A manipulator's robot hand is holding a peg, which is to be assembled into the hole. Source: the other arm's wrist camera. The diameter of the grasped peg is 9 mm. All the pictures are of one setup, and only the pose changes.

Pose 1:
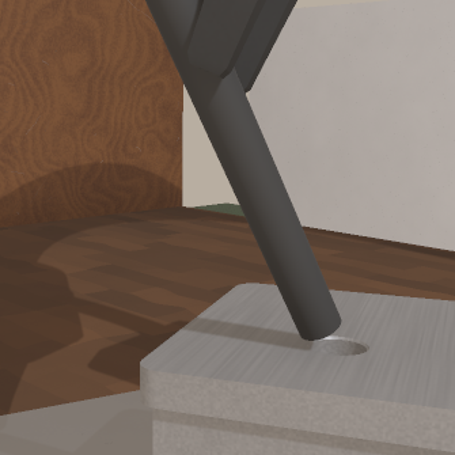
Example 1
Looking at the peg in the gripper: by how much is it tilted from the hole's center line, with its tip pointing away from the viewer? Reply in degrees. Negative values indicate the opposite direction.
19
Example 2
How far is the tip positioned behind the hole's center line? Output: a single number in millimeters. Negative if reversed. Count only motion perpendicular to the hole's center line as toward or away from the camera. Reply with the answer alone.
-2.6
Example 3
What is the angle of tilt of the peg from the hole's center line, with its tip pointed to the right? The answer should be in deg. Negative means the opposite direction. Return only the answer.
22
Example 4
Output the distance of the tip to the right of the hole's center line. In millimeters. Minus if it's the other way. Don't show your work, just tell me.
-3.8

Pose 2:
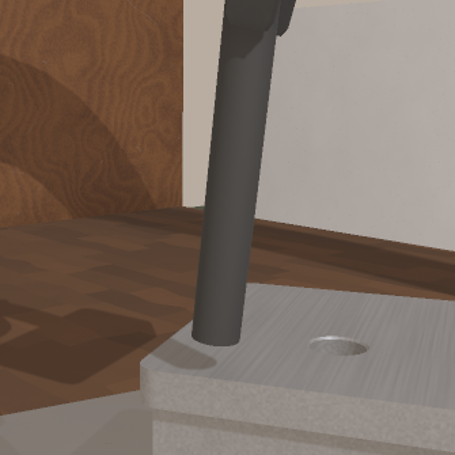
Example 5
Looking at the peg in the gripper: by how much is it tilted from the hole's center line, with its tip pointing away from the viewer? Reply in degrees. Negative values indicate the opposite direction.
2
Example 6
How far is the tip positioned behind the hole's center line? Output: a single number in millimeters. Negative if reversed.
-19.4
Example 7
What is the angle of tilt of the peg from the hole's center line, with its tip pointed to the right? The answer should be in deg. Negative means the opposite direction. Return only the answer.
-5
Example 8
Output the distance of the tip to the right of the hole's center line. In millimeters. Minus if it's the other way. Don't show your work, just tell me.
-23.9

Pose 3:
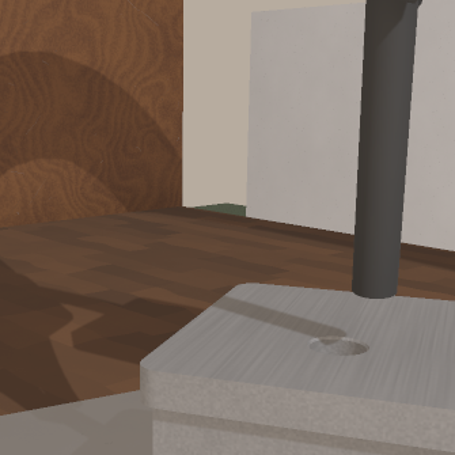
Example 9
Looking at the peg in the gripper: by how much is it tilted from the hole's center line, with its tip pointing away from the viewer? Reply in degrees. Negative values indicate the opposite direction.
8
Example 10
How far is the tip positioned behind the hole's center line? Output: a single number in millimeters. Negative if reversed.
-0.2
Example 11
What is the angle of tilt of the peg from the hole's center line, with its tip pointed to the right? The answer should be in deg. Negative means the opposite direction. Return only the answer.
1
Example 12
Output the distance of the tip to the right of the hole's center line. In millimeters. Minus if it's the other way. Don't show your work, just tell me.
6.6

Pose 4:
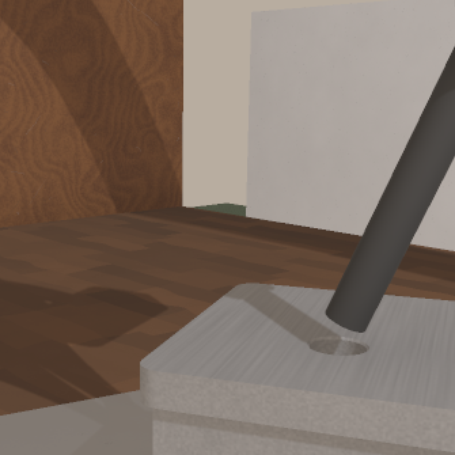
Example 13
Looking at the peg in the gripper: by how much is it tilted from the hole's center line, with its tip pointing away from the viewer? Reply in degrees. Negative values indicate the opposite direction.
2
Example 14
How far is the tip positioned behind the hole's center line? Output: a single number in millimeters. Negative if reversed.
-1.0
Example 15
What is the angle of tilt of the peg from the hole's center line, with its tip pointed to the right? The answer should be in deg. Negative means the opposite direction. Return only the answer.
-22
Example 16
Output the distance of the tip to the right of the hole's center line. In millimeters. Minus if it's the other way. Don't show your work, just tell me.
1.2

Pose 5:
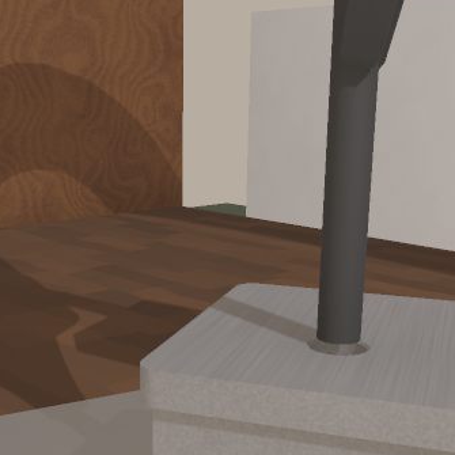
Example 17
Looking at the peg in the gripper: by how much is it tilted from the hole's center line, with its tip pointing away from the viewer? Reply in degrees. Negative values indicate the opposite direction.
0
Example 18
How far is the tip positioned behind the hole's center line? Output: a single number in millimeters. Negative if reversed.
0.0
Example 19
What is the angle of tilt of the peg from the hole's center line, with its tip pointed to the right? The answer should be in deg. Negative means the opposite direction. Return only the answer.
0
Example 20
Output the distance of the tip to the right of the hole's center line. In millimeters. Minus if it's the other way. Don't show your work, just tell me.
0.0

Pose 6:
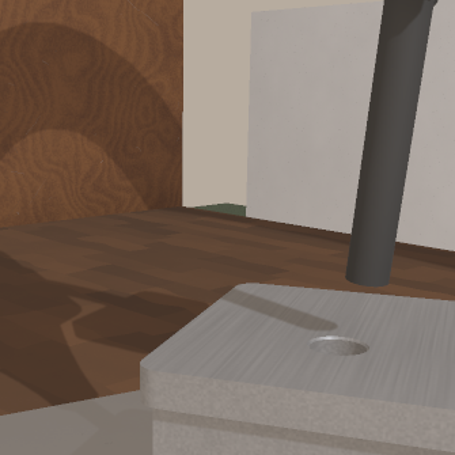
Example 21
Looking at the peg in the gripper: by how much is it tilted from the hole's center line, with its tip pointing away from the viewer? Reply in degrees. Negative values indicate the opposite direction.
4
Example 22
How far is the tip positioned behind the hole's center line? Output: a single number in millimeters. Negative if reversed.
4.6
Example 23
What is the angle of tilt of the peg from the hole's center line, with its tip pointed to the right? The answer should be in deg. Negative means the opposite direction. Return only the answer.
-4
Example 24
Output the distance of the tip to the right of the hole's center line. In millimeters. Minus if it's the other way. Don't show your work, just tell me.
5.1

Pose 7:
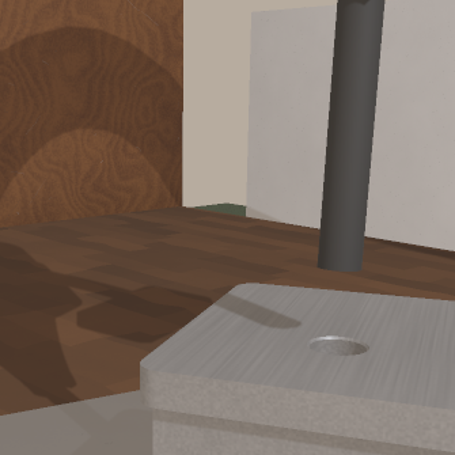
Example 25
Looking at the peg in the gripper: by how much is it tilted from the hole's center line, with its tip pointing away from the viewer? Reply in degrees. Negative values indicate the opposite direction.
-4
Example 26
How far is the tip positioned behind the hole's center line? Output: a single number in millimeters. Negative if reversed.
1.9
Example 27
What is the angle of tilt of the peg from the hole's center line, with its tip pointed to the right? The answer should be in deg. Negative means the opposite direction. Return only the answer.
-1
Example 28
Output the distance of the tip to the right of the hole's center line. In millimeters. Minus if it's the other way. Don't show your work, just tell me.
-0.6

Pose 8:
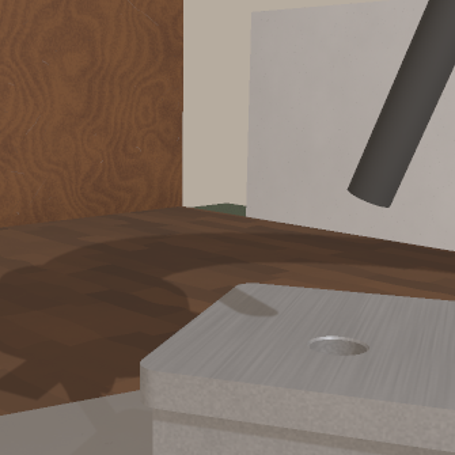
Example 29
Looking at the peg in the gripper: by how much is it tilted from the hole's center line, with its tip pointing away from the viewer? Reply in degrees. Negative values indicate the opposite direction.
5
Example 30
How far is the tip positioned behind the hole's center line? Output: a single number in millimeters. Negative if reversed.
-0.3
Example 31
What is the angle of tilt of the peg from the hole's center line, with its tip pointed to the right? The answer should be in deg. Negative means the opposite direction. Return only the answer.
-20
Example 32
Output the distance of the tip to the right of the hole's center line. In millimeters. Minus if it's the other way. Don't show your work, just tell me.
4.2
